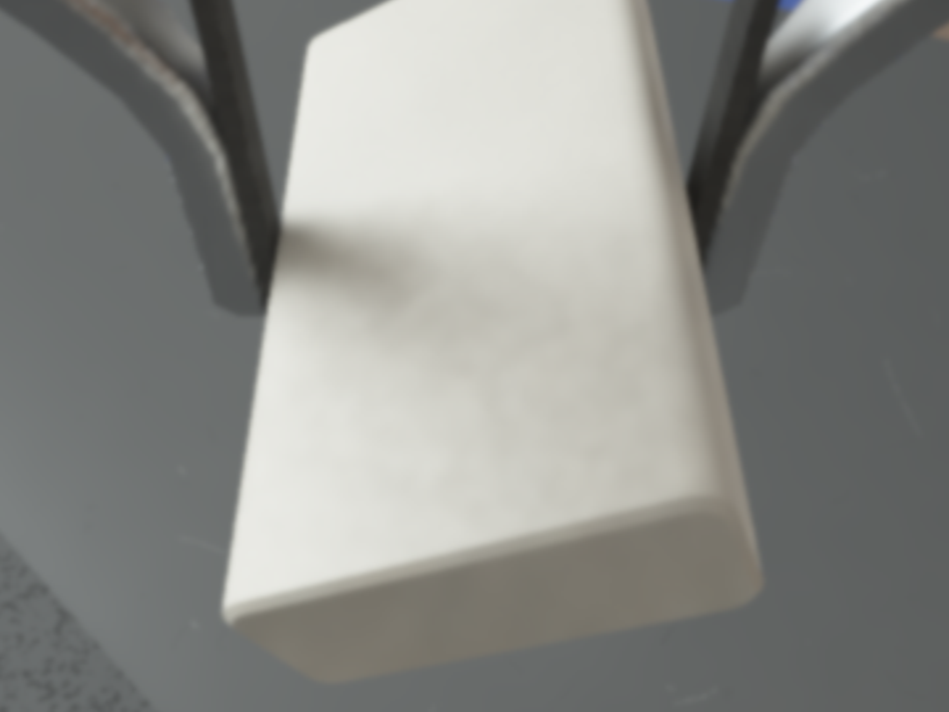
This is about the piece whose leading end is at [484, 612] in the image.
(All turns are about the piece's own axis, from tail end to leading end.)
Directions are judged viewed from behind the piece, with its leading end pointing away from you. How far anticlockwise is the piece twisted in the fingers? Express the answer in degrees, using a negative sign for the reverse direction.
-25
